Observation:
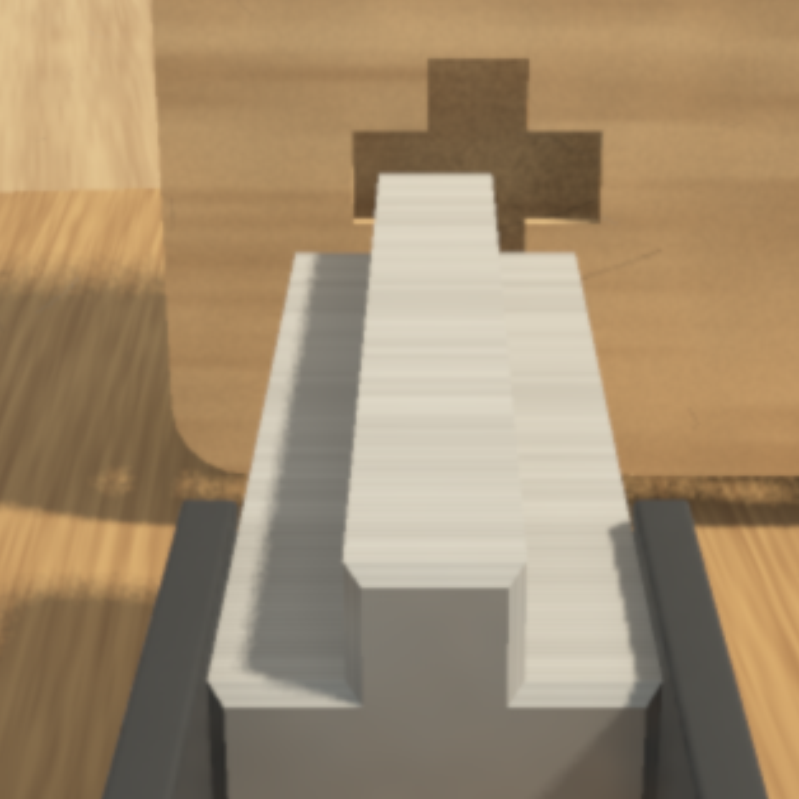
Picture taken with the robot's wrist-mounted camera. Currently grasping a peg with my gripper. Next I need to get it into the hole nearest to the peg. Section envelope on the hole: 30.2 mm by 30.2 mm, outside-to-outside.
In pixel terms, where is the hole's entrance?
x=477, y=178

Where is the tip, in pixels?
x=435, y=299

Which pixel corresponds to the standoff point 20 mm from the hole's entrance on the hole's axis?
x=481, y=240

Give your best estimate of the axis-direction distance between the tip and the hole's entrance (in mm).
23.2 mm

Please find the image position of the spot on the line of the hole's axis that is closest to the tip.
x=482, y=251

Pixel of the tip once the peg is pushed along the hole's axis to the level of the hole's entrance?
x=435, y=221

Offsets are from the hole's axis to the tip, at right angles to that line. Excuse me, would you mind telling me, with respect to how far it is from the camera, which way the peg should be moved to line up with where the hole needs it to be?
Nearer the camera

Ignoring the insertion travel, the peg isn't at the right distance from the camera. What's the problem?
It's too far from the camera.
